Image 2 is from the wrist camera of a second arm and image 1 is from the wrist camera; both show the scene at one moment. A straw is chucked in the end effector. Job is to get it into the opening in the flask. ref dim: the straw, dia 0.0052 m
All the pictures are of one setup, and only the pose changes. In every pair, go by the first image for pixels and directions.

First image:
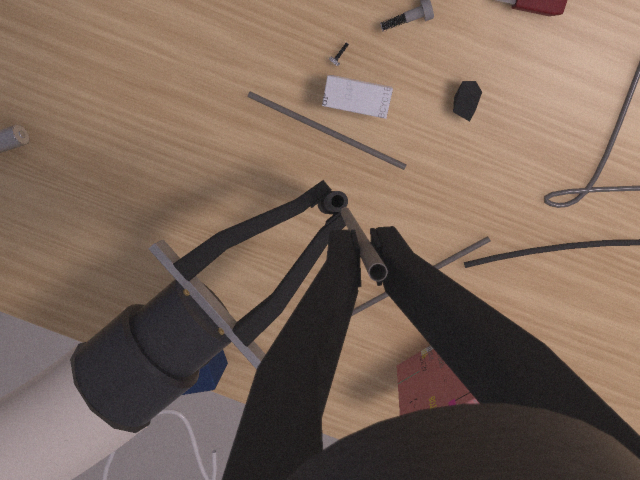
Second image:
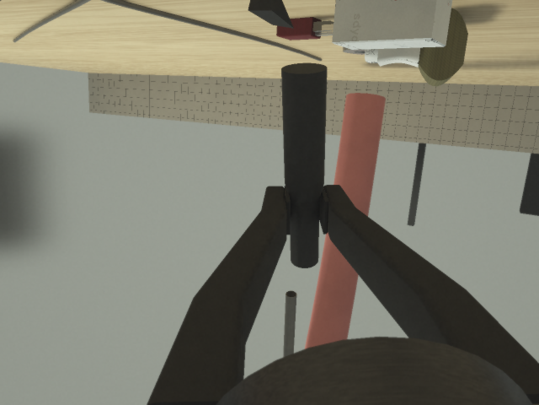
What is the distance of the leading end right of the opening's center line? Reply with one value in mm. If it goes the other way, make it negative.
3
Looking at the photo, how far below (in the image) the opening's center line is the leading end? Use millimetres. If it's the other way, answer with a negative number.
6
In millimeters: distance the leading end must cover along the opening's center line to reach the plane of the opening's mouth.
18 mm

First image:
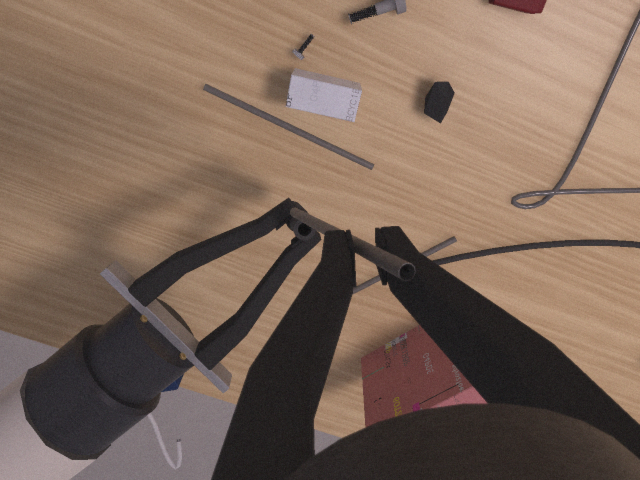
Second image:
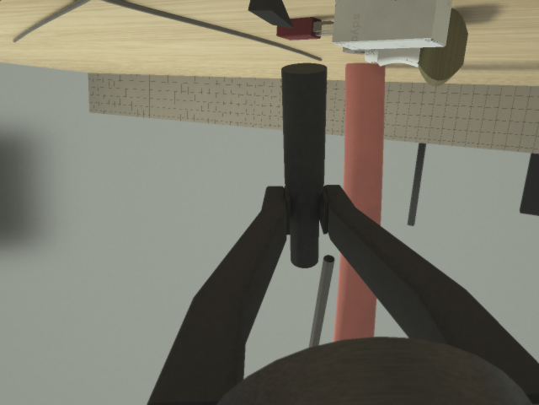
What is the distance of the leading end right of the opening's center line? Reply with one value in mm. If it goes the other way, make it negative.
-6
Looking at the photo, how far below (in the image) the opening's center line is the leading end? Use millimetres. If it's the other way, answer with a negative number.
-10
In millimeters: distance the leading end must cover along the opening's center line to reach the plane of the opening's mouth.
2 mm

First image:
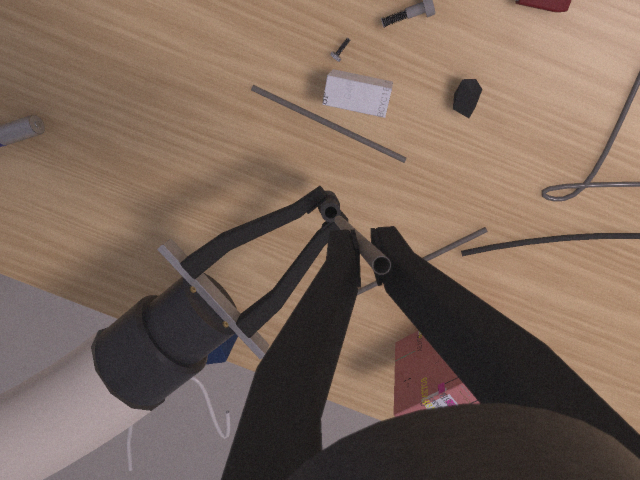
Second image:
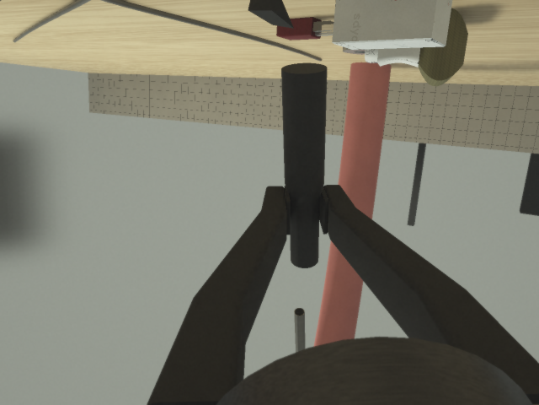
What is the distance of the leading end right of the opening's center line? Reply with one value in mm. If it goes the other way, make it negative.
3
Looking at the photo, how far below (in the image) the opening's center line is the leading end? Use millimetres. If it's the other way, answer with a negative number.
0
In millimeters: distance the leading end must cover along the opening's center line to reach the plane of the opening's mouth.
34 mm
